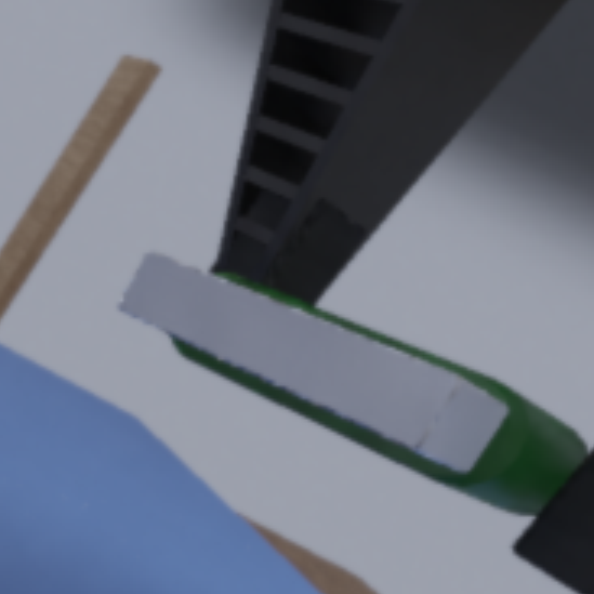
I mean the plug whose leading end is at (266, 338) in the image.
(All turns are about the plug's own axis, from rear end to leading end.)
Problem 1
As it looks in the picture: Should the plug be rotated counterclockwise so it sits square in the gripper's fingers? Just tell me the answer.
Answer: no

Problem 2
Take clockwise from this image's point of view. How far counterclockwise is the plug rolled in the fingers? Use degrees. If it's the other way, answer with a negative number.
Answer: 5.3
